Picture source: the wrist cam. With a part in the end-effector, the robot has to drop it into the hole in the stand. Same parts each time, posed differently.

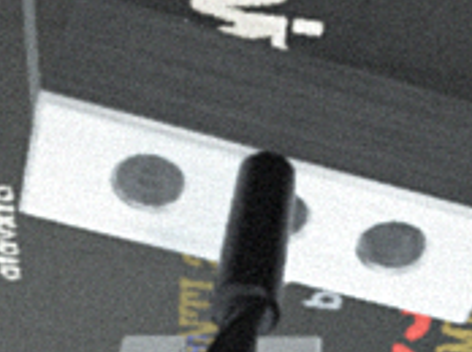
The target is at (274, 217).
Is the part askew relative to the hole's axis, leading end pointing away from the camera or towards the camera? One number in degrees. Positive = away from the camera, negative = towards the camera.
6

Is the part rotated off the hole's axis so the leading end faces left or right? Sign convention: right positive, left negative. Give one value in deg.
1

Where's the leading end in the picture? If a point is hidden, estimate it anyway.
(267, 174)

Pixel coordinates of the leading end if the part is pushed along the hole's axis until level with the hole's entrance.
(268, 169)

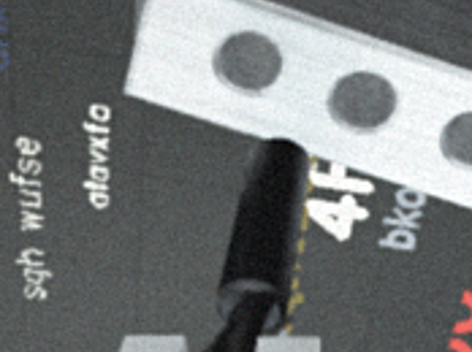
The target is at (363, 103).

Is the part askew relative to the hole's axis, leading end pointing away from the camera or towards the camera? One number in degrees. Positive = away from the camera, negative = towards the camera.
-3

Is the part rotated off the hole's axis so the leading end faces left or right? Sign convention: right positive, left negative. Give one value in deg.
-2

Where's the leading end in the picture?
(281, 158)

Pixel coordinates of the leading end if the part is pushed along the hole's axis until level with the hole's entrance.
(299, 86)

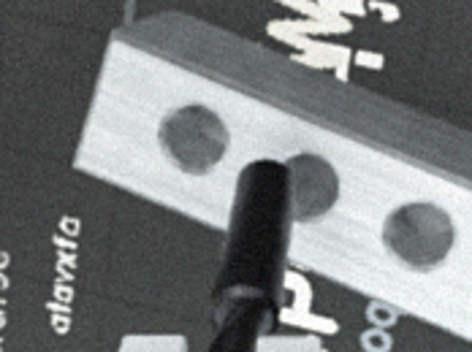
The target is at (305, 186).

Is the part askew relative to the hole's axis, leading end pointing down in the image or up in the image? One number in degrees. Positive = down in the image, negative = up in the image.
-17

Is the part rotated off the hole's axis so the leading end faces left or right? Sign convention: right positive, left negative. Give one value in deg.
-10

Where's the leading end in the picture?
(267, 181)

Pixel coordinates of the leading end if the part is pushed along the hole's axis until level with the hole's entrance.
(285, 163)

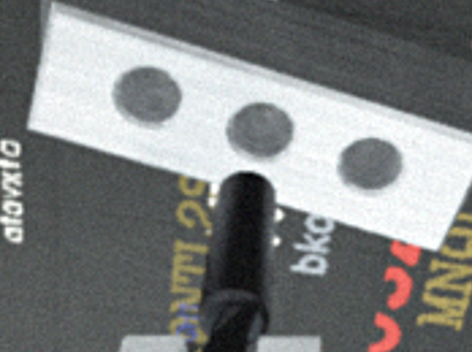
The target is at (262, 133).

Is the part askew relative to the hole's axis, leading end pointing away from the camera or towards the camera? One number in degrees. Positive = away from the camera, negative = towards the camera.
3

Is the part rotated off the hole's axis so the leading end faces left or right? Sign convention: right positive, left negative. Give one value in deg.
-3

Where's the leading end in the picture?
(247, 193)

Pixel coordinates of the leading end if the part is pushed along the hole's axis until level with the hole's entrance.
(261, 120)

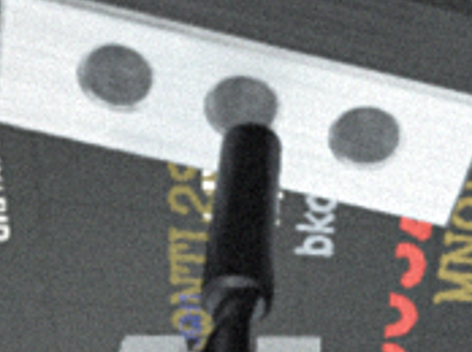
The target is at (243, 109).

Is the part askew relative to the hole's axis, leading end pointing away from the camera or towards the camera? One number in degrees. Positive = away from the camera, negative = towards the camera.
-6

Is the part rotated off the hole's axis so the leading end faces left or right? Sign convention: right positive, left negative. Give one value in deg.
-3

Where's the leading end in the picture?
(251, 143)

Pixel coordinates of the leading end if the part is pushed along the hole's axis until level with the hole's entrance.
(258, 104)

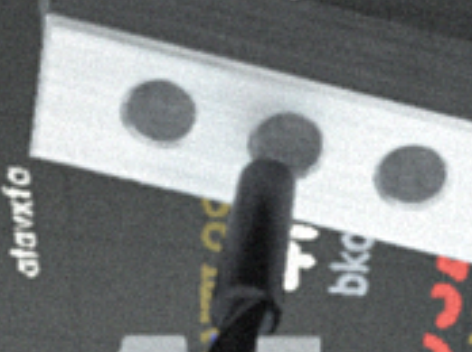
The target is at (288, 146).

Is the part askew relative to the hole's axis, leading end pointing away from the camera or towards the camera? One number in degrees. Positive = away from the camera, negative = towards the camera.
0

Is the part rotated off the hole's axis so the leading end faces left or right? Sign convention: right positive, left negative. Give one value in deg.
0

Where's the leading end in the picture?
(267, 181)

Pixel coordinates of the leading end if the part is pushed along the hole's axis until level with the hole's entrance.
(270, 163)

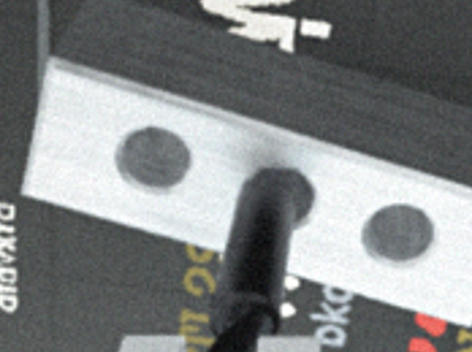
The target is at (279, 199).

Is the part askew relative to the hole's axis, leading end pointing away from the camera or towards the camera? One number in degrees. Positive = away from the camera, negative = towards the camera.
2

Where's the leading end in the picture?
(267, 199)

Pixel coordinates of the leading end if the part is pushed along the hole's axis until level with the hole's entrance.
(268, 191)

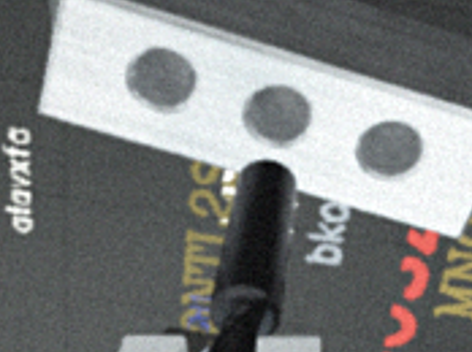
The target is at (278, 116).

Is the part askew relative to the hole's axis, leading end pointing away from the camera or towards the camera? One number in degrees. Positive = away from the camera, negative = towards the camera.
0

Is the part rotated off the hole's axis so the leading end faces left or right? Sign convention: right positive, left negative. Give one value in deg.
0

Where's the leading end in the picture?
(267, 181)

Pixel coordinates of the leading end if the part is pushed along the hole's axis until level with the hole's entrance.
(278, 116)
